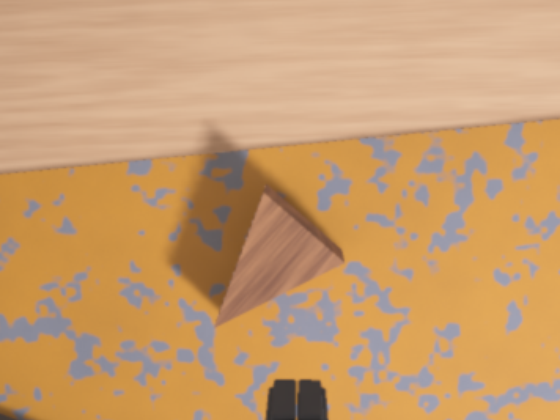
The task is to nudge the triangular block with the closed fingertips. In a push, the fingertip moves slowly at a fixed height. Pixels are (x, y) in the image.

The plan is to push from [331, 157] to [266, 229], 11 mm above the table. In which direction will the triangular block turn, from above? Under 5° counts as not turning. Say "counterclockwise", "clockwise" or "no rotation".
counterclockwise
